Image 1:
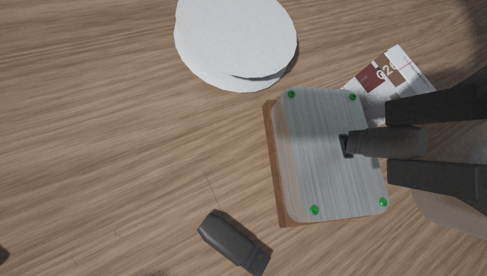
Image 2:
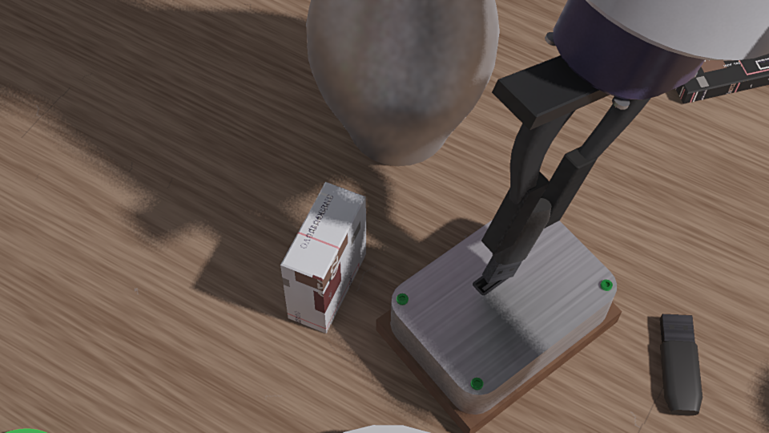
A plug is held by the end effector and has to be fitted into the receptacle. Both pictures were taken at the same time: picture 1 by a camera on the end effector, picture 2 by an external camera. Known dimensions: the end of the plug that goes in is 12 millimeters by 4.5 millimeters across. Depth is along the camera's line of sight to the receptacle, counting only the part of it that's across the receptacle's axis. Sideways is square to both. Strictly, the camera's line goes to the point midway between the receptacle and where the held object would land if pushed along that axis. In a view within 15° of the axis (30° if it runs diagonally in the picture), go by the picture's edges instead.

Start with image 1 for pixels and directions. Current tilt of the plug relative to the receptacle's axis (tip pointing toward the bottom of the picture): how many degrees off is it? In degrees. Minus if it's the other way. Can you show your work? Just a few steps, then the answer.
Tip at x=350, y=142
30 mm back along its center line: x=399, y=142
If it were straight, that would be at x=396, y=119
The difference has a component of 21.9 px toward the bottom of the picture
At about 2.46 px/mm, that's 21.9 / 2.46 = 8.9 mm
Its back end leans asin(8.9 / 30) = 17° that way, so its tip points toward the top of the picture
=> -17
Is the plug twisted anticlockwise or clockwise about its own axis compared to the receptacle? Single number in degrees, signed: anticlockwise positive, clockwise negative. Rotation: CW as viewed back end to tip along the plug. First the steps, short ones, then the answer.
Across its tip, its midline runs from x=348, y=153 to x=352, y=131
Matched to the receptacle, that would run from x=350, y=153 to x=350, y=131
So it's rolled about 12° clockwise
=> -12
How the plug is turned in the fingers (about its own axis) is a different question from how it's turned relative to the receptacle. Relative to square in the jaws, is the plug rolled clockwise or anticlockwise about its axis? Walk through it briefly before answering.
Across its tip, its midline runs from x=348, y=153 to x=352, y=131
Square in the fingers, that would run from x=350, y=153 to x=350, y=131
So it's rolled about 12° clockwise
=> clockwise
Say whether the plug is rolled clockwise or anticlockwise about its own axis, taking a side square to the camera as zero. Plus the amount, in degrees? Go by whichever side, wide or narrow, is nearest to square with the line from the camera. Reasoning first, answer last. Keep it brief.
Across its tip, its midline runs from x=348, y=153 to x=352, y=131
Square to the camera, that would run from x=350, y=153 to x=350, y=131
So it's rolled about 11° clockwise
=> 11 deg clockwise
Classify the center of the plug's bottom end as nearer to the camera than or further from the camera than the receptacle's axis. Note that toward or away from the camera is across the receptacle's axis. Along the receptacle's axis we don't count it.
nearer
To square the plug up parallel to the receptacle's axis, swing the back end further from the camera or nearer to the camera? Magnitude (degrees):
8 deg further
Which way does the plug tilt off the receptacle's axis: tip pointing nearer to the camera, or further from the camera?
further
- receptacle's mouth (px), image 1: x=346, y=146
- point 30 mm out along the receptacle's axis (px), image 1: x=388, y=125
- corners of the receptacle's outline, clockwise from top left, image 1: x=339, y=135, x=346, y=135, x=352, y=156, x=345, y=156
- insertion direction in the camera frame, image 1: [-0.28, 0.34, 0.90]
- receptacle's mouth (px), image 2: x=491, y=279
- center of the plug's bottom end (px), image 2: x=497, y=275
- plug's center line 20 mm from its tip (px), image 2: x=517, y=241
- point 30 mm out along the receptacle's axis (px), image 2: x=499, y=240
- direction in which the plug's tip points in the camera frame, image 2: [-0.28, 0.64, 0.71]
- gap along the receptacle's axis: 6.7 mm
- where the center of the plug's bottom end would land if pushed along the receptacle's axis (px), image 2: x=495, y=284
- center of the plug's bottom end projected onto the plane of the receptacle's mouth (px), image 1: x=342, y=146
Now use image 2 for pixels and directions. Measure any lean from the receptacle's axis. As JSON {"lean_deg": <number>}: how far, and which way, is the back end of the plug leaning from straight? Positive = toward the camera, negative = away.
{"lean_deg": -14}
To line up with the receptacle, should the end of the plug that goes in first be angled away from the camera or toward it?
away
